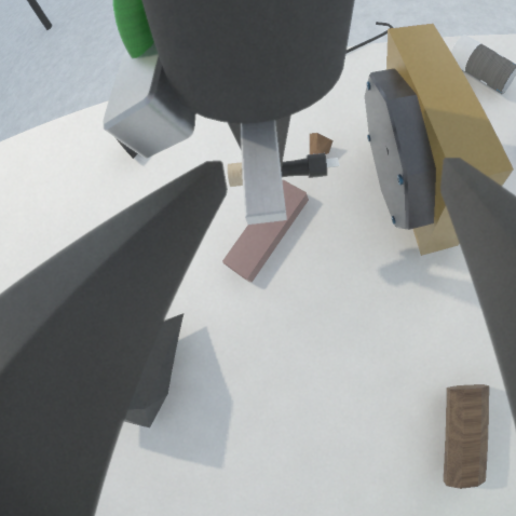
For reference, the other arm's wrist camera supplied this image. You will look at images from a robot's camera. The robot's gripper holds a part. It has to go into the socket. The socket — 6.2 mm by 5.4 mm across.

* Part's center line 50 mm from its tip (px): [247, 173]
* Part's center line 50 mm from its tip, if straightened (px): [251, 182]
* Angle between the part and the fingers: 90°
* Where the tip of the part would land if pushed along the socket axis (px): [388, 152]
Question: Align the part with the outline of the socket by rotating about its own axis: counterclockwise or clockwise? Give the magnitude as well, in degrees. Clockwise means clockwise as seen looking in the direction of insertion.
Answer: Can't tell exactly from this view: probably between 12° clockwise and 38° counterclockwise. I'd look again from closer, or from another side.
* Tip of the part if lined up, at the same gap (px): [337, 161]
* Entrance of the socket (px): [387, 150]
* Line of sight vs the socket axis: 80°
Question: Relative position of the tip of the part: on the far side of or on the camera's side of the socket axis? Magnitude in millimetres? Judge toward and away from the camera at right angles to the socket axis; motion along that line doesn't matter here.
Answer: Can't tell exactly from this view: somewhere between 5.0 mm to the camera's side and 10.0 mm to the far side. I'd look again from closer, or from another side.
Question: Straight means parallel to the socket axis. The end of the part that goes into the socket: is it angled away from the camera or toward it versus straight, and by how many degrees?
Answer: Away from the camera, 8°
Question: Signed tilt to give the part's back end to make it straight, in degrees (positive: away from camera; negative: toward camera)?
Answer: +8°
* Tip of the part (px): [338, 163]
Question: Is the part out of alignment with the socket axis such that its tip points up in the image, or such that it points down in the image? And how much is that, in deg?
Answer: Down, 6°
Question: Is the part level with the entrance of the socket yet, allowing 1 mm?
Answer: No
